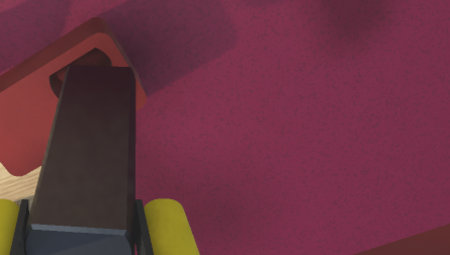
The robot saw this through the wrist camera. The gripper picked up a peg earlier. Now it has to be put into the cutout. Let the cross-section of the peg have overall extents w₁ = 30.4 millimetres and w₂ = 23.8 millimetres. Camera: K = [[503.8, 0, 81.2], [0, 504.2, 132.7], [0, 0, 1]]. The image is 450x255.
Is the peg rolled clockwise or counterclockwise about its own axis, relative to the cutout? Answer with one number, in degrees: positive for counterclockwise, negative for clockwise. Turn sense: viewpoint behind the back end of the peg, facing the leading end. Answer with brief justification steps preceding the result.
Across its leading end, its midline runs from (66, 81) to (133, 84)
Matched to the cutout, that would run from (71, 97) to (129, 68)
So it's rolled about 32° clockwise
Final answer: -32
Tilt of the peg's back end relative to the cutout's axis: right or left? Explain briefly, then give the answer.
Leading end at (99, 83)
50 mm back along its center line: (90, 154)
If it were straight, that would be at (109, 137)
The difference has a component of 21.1 px left
At about 2.98 px/mm, that's 21.1 / 2.98 = 7.1 mm
Its back end leans asin(7.1 / 50) = 8° that way, so its leading end points right
Final answer: Left
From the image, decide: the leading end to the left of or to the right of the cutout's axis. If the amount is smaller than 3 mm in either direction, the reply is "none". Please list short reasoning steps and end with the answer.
Leading end at (99, 83), cutout at (82, 77)
Gap along the axis ≈ 19.7 mm
Pushed straight in, it lands at (96, 67)
Its miss has a component of 15.9 px right
Scale that way ≈ 2.19 px/mm
Offset = 15.9 / 2.19 = 7.3 mm
Final answer: Right
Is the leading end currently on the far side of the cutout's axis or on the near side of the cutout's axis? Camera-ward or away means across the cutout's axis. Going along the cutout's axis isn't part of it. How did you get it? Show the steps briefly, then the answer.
Leading end at (99, 83), cutout at (82, 77)
Gap along the axis ≈ 19.7 mm
Pushed straight in, it lands at (96, 67)
Its miss has a component of 7.4 px to the near side
Scale that way ≈ 2.07 px/mm
Offset = 7.4 / 2.07 = 3.6 mm
Final answer: Near side
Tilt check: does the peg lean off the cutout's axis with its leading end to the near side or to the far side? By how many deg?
Near side, 7 degrees
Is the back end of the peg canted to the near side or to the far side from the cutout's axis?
Far side
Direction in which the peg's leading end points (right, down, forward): [0.09, -0.56, 0.82]
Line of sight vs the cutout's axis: 20 degrees
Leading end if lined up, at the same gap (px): (83, 93)
